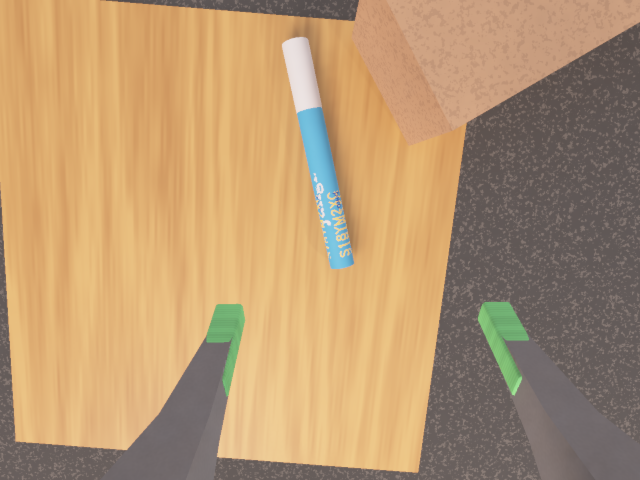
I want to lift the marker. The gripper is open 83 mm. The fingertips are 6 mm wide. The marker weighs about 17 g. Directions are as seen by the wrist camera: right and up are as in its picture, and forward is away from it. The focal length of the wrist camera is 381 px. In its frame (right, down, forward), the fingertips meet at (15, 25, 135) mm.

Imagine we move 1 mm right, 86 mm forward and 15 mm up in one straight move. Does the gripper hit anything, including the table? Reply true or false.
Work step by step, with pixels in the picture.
Path of the gripper's tip: (361, 311) to (346, 258)
Height above the table: 124 mm to 37 mm
Nothing is in the way.
Answer: false

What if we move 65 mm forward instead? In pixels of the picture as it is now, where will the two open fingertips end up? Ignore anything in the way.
(268, 288) and (427, 287)

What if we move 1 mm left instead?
(241, 312) and (476, 310)

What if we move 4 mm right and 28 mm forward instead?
(265, 300) and (459, 299)

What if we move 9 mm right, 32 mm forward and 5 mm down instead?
(278, 311) and (468, 309)

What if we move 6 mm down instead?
(244, 329) and (479, 328)

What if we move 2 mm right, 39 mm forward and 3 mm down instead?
(264, 301) and (447, 300)

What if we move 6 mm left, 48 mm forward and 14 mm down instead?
(251, 322) and (424, 321)

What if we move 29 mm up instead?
(244, 229) and (479, 227)
